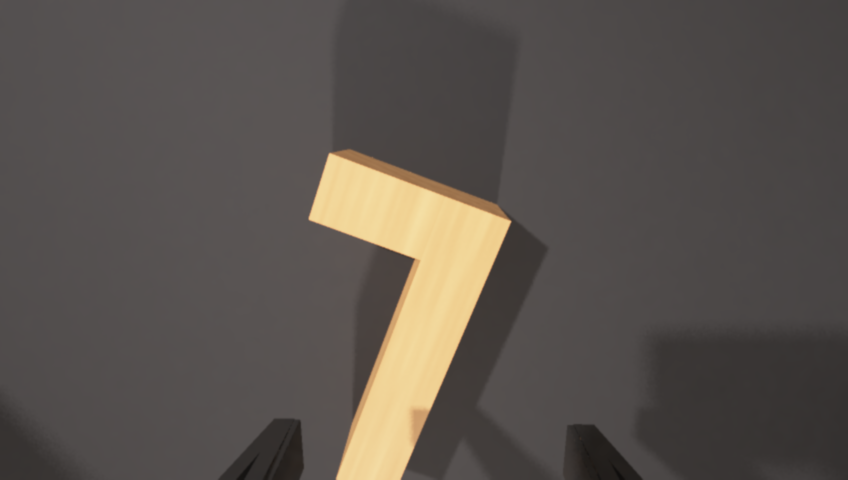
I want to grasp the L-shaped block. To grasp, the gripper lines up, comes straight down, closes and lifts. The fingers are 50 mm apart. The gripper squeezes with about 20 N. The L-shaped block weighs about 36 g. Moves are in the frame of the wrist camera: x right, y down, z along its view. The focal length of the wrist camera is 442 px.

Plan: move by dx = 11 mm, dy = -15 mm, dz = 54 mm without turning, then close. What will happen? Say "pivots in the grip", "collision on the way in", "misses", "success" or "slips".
success

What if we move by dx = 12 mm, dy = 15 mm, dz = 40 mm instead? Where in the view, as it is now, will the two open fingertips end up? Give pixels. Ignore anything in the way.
[385, 431] and [563, 434]

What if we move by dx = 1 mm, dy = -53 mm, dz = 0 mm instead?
[308, 168] and [570, 170]

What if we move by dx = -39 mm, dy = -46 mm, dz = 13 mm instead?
[144, 209] and [368, 211]

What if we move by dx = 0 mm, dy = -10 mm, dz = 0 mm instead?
[302, 390] and [564, 395]

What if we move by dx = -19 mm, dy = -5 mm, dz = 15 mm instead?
[238, 392] and [459, 395]

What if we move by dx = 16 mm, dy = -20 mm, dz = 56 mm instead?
[401, 299] and [559, 301]
